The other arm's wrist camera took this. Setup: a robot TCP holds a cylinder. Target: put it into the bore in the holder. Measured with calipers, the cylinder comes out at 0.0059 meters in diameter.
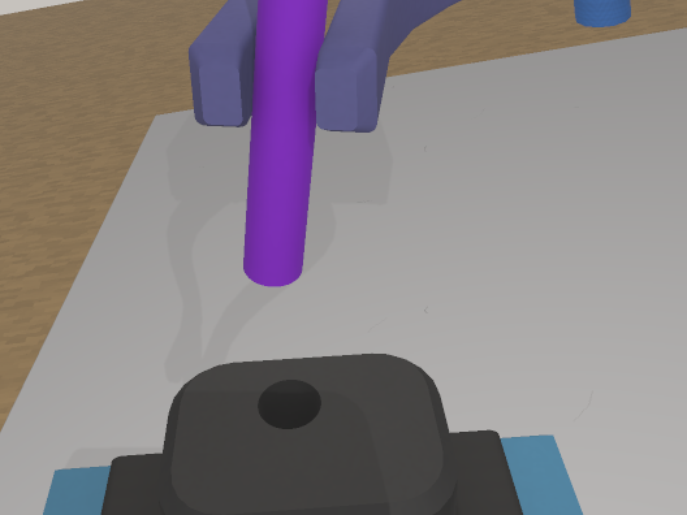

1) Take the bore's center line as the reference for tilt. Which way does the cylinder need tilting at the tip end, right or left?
Right
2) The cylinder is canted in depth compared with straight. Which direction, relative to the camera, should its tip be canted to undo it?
Toward the camera
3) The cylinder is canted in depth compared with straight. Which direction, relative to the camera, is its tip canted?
Away from the camera
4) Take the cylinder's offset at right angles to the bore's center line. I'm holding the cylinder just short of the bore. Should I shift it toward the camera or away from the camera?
I should shift it away from the camera.
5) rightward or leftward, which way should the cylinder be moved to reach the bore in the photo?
rightward
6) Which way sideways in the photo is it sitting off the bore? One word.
left
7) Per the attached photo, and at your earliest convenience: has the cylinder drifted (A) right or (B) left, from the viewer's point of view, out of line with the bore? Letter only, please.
B
